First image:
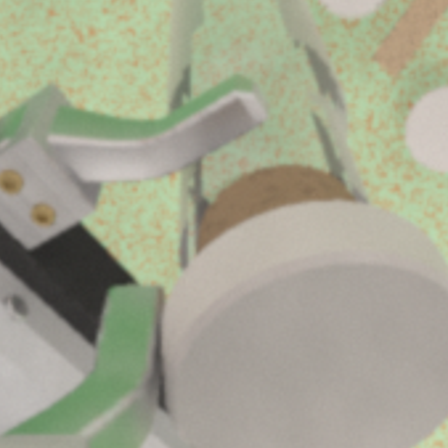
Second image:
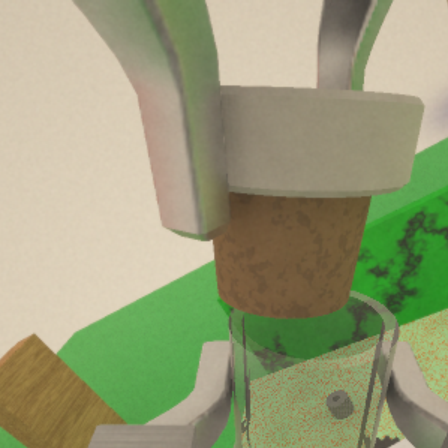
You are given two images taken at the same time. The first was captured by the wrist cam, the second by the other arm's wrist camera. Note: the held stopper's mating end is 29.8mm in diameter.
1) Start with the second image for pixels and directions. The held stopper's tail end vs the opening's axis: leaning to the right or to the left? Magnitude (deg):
2° right
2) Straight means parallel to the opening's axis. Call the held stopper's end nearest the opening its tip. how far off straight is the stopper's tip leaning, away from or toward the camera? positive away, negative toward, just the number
-4°
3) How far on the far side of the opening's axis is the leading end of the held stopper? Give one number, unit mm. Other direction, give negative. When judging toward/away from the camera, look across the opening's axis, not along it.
3
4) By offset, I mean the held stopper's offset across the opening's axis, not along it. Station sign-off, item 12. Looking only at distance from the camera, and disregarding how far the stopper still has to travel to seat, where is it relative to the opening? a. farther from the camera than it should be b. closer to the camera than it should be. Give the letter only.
a
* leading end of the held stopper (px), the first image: [280, 240]
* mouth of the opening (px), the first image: [280, 255]
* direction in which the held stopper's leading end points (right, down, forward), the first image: [-0.14, -0.66, 0.74]
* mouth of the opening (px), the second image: [312, 319]
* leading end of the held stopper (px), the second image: [283, 290]
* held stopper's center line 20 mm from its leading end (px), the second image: [289, 188]
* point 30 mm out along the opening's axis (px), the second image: [324, 164]
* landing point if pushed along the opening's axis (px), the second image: [282, 312]
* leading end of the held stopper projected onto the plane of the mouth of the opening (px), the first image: [277, 222]
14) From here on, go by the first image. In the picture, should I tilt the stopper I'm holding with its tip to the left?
No
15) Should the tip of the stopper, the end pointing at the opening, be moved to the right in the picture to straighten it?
Yes
